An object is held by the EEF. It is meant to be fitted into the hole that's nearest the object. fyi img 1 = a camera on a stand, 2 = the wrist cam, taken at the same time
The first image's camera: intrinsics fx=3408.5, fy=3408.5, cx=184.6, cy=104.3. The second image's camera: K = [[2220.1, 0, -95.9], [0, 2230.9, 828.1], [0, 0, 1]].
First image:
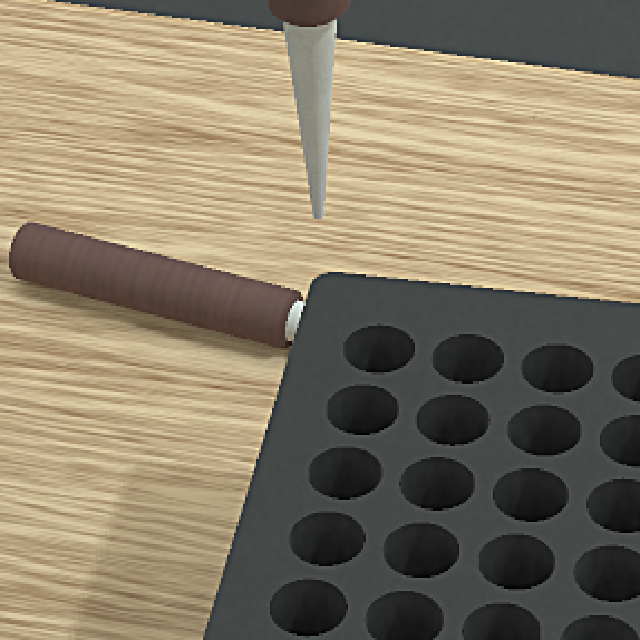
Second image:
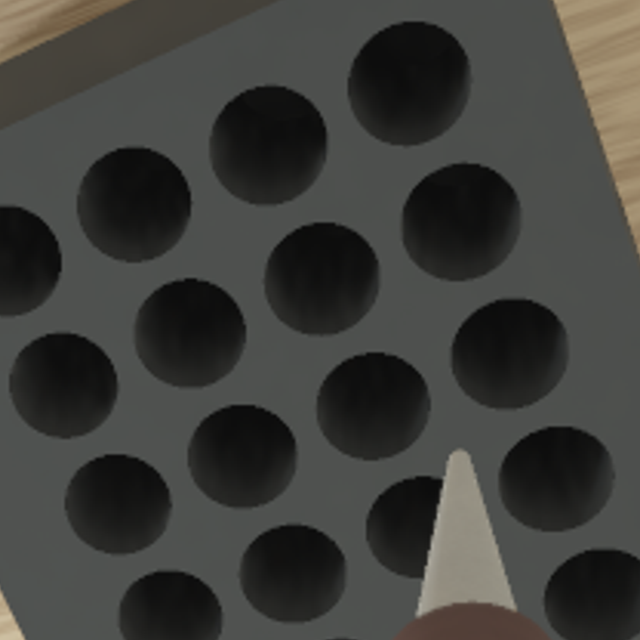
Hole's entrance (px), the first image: [327, 538]
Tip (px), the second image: [459, 460]
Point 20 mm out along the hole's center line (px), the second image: [463, 267]
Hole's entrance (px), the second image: [460, 222]
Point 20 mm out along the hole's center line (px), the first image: [323, 465]

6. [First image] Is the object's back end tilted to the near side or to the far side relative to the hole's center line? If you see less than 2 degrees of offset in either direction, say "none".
none

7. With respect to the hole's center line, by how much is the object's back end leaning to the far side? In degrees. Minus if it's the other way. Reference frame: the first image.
0
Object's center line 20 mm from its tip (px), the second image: [462, 541]

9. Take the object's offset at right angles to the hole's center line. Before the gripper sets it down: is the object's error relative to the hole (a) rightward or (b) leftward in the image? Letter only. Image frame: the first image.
a

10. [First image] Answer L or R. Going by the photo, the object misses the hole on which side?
R
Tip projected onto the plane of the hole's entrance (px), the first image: [333, 541]
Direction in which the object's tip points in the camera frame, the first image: [0.06, 0.79, 0.61]
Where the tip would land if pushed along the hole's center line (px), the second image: [448, 222]
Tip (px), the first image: [318, 215]
